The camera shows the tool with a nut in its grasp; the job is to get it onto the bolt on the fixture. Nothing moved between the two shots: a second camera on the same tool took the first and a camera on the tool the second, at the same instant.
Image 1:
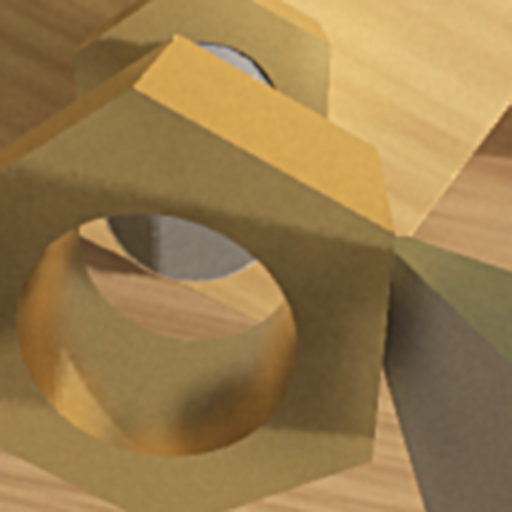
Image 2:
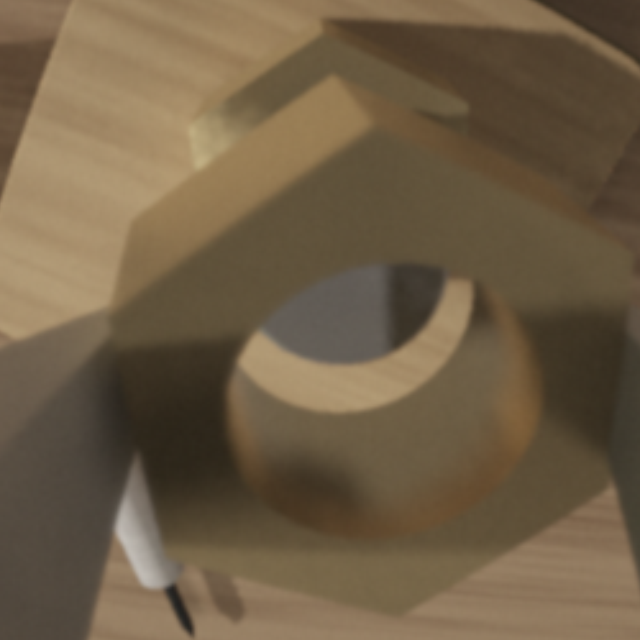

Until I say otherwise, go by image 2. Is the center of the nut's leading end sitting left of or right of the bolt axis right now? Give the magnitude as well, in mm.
0 mm

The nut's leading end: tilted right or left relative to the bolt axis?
Left

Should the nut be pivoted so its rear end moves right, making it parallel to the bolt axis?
No

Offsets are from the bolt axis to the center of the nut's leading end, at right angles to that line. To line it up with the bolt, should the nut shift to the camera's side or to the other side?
the other side

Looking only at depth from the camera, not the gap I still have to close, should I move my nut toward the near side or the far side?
Toward the far side.
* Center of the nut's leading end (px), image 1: [188, 245]
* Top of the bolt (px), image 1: [192, 200]
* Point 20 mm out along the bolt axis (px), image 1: [183, 279]
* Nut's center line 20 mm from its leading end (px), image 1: [153, 343]
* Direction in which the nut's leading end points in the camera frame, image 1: [0.17, -0.49, 0.86]
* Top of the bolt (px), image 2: [344, 275]
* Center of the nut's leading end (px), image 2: [349, 302]
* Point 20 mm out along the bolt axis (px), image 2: [354, 365]
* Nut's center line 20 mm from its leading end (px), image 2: [388, 411]
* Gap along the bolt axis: 10 mm
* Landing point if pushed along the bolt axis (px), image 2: [344, 264]
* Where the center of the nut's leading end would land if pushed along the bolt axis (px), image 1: [192, 210]
